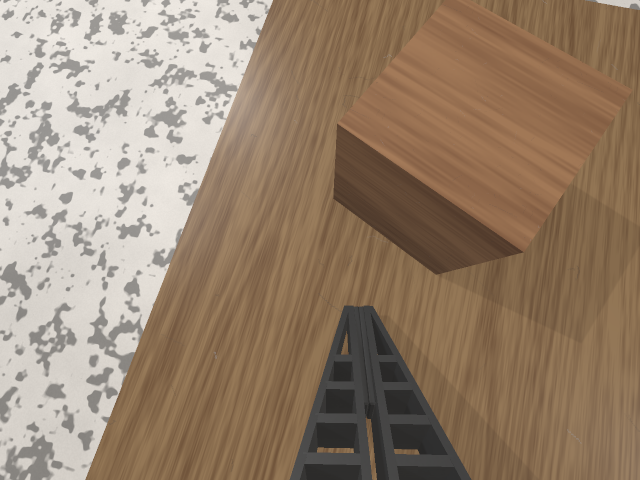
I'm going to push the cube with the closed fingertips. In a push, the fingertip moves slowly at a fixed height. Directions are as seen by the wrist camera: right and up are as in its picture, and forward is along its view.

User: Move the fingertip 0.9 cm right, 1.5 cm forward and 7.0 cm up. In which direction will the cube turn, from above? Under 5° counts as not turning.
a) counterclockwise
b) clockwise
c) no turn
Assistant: b
